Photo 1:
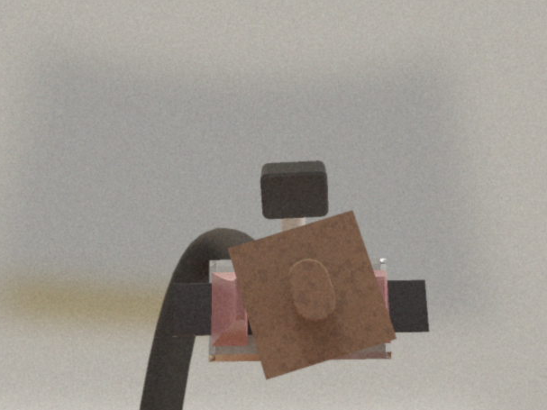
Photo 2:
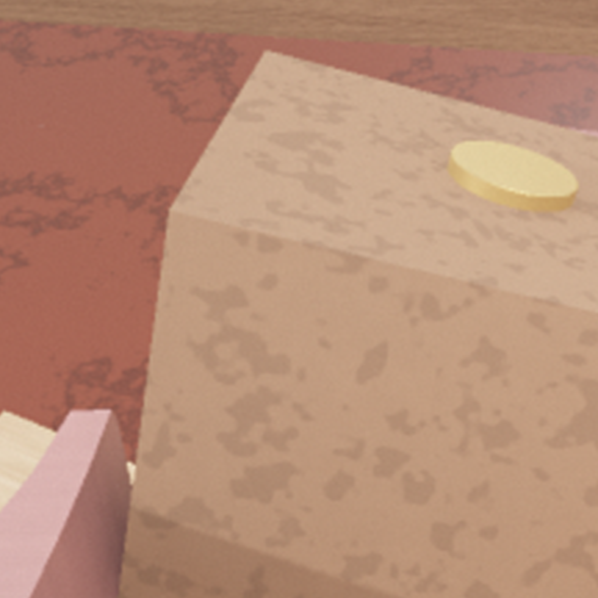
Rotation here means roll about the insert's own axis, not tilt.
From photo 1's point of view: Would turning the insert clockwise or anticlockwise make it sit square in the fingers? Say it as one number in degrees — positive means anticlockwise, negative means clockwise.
-16
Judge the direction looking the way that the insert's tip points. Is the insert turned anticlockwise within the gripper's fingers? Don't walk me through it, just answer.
No
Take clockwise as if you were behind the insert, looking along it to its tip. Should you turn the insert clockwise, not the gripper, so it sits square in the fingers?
No
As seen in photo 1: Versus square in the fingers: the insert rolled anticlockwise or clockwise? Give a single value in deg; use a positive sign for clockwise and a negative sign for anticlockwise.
-16
